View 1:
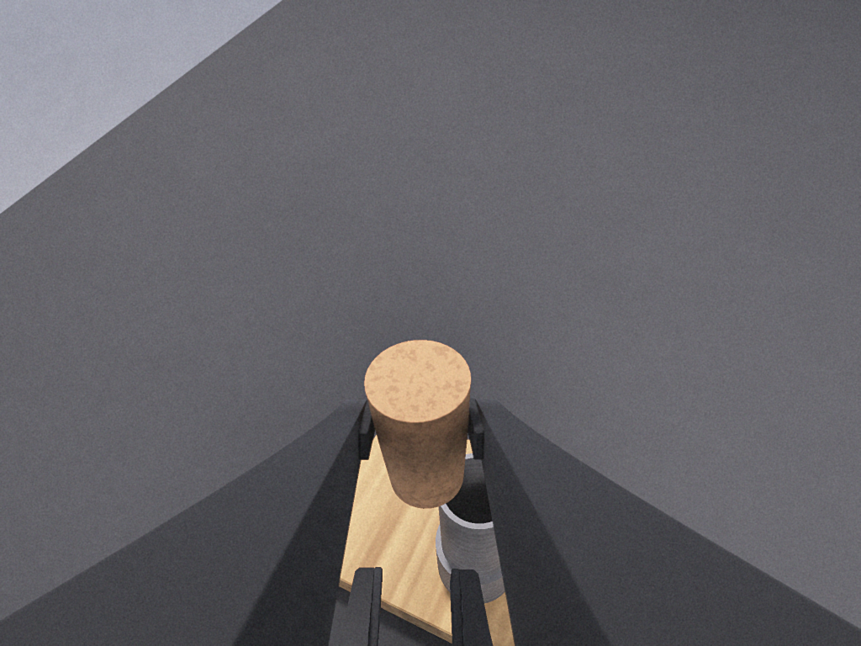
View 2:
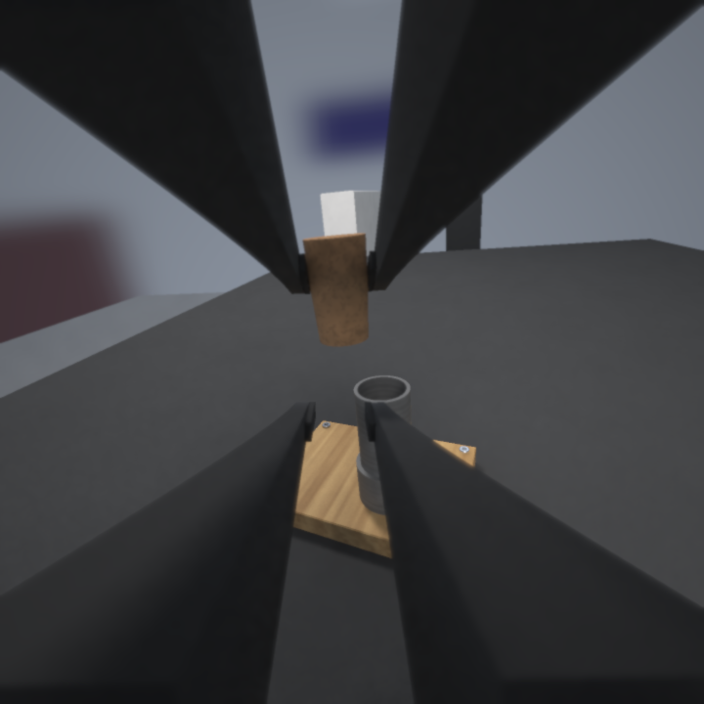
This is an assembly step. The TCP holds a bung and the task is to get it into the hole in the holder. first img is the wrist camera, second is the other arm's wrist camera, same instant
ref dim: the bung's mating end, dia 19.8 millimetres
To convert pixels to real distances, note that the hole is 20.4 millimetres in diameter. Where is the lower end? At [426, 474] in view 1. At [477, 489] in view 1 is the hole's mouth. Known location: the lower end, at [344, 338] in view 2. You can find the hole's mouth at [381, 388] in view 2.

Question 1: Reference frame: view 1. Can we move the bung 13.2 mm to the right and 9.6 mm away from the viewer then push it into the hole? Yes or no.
No. Tilt the bung's rear end 2° toward the viewer, pivoting on its lower end. Then make that move, and push it straight in.
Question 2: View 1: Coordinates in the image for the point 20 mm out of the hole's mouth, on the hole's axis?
[478, 452]
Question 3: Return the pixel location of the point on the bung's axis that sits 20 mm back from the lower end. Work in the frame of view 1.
[422, 425]
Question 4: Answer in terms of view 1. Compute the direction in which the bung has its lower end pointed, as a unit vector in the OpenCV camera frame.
[0.05, 0.73, 0.69]
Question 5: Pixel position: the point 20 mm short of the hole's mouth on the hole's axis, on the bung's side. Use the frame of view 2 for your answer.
[378, 343]
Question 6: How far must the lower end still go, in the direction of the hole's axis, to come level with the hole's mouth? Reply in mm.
27.0 mm
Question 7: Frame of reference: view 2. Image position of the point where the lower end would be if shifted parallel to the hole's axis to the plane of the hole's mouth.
[350, 402]
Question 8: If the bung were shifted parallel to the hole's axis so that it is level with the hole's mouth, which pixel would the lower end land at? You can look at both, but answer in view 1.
[431, 522]
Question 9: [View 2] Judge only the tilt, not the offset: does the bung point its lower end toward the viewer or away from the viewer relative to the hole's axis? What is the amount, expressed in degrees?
2° toward
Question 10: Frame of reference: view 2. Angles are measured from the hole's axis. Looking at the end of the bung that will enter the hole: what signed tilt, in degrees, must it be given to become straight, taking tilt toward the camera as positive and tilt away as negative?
-2°
